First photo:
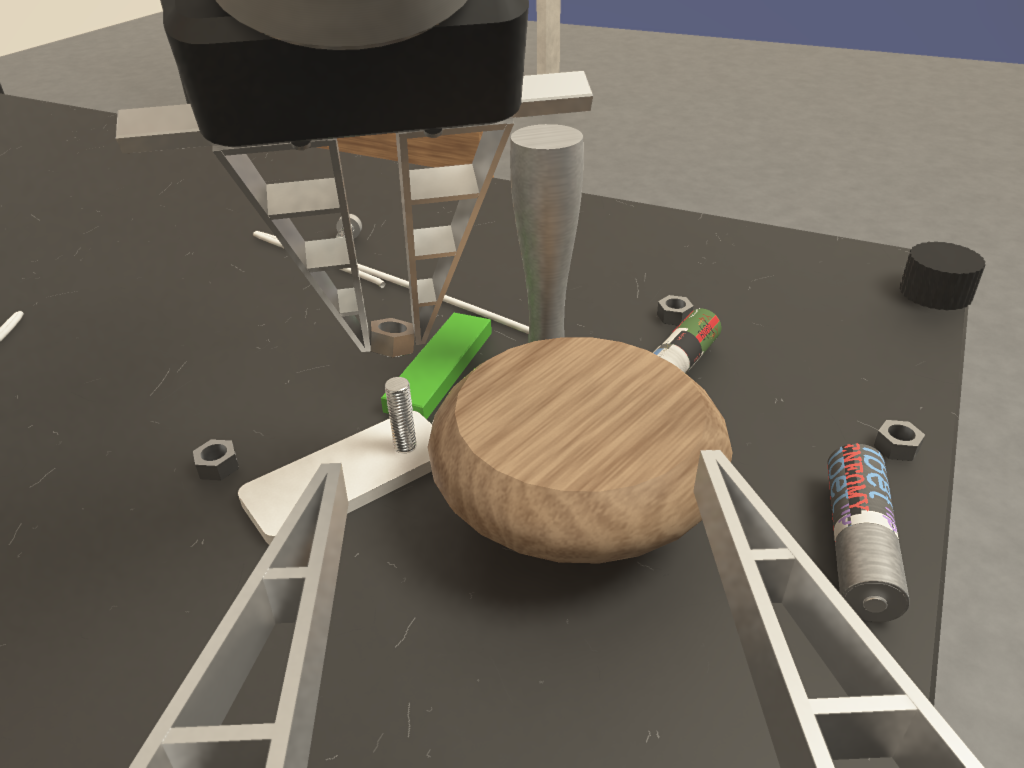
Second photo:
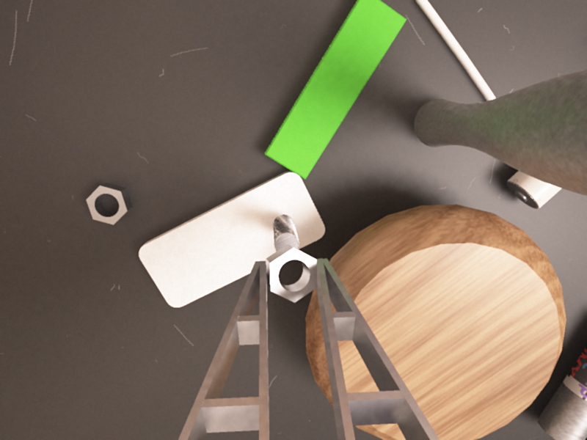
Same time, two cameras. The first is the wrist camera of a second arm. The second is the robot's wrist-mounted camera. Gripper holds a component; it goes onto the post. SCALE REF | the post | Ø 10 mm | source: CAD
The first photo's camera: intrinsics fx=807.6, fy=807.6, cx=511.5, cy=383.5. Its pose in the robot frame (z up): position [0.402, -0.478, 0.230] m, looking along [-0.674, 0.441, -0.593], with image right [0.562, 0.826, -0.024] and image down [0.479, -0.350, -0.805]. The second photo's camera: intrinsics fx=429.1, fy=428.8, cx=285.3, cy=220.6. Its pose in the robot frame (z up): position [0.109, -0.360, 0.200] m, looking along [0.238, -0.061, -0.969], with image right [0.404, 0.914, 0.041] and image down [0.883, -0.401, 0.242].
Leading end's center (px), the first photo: [391, 347]
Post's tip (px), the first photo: [396, 383]
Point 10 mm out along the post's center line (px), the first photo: [394, 363]
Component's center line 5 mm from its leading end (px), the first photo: [392, 335]
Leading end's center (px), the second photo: [288, 270]
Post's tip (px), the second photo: [286, 245]
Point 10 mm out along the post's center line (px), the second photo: [287, 253]
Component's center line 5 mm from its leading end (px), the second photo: [291, 273]
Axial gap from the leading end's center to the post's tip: 19 mm
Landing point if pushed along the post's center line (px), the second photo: [285, 252]
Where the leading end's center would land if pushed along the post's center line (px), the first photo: [396, 388]
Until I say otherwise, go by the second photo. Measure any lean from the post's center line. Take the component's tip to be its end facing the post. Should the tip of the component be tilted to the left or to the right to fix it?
The tip should be tilted to the right.
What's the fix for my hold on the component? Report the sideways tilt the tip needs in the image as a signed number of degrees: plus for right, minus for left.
12°
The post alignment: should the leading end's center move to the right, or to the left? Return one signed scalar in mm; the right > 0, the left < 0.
1
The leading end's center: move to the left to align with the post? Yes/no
No
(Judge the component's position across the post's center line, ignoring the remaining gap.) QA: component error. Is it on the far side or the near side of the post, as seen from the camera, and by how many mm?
Far side, 3 mm
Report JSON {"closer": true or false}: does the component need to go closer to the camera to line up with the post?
{"closer": true}
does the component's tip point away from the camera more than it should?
yes
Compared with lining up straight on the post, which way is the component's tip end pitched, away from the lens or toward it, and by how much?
Away from the lens, 7°
